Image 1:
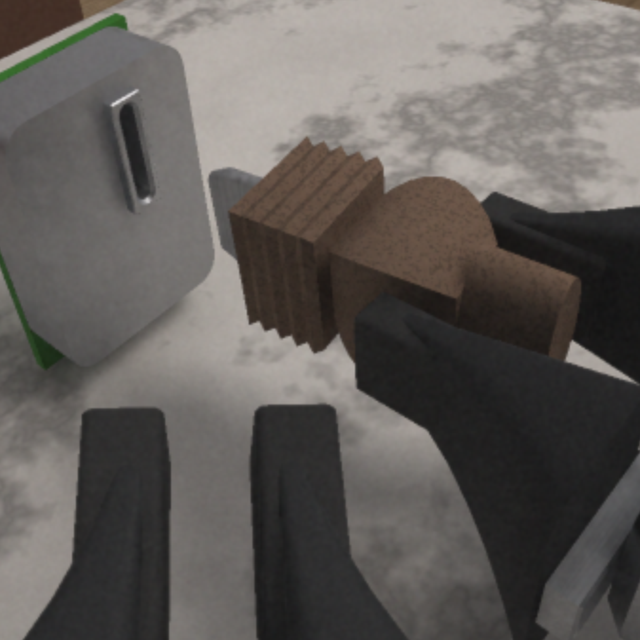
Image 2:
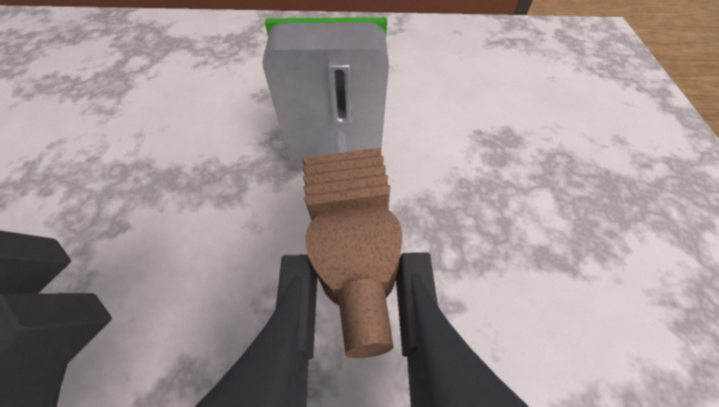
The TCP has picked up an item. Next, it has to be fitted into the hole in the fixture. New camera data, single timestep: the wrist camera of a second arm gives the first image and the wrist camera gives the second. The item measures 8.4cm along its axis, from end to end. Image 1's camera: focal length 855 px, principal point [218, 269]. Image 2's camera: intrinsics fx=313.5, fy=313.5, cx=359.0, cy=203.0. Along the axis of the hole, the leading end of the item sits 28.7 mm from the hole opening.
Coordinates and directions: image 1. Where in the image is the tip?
[219, 210]

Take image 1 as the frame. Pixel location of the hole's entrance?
[137, 155]

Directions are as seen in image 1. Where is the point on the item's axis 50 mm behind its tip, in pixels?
[403, 278]

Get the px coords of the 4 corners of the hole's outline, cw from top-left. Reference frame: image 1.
[120, 111], [134, 103], [154, 194], [141, 203]

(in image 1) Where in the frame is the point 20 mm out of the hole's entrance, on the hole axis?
[191, 181]

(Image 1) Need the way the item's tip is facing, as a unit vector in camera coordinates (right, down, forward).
[-0.78, -0.33, 0.53]

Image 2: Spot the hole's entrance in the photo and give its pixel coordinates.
[340, 97]

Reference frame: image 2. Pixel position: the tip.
[340, 149]

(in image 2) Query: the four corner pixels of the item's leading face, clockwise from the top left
[334, 131], [342, 130], [346, 165], [339, 166]

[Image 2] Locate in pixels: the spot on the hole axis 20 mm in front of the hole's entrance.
[340, 127]

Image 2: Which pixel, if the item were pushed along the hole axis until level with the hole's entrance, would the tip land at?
[341, 106]

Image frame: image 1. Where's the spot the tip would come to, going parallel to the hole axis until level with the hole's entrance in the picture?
[142, 171]

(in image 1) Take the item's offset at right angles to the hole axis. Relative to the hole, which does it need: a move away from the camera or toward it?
toward

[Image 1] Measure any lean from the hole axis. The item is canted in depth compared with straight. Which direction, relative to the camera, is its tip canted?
Toward the camera

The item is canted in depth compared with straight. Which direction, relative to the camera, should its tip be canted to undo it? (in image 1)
Away from the camera

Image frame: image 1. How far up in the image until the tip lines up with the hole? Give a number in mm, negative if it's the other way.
3

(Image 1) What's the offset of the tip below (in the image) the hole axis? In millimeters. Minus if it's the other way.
3

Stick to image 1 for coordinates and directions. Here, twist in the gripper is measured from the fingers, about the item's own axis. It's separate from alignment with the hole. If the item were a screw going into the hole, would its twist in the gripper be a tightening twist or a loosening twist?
It would be a loosening twist of 2.2 degrees.

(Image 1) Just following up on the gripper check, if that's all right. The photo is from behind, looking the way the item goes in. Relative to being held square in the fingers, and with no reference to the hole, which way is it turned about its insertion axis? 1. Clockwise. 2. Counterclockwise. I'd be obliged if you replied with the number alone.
2

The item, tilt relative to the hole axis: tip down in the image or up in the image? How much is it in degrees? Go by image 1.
down, 5.3°

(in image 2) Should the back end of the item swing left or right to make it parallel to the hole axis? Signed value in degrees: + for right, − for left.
-6.6

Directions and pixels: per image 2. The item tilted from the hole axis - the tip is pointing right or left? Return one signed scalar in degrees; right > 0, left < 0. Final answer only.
-6.6
